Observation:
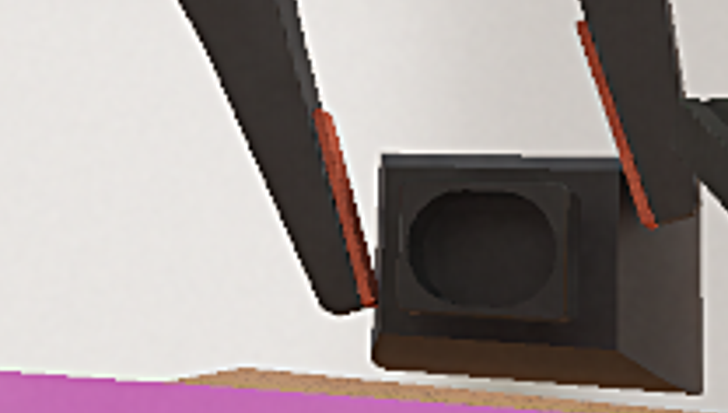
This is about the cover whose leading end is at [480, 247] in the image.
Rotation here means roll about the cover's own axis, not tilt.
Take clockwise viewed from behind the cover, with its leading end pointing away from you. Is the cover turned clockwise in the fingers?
No
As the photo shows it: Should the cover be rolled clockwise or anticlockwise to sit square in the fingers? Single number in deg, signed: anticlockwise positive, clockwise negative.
18
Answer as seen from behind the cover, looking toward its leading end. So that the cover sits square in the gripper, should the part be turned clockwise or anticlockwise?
Clockwise
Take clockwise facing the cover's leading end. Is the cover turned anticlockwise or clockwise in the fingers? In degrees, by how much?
Clockwise, 18°
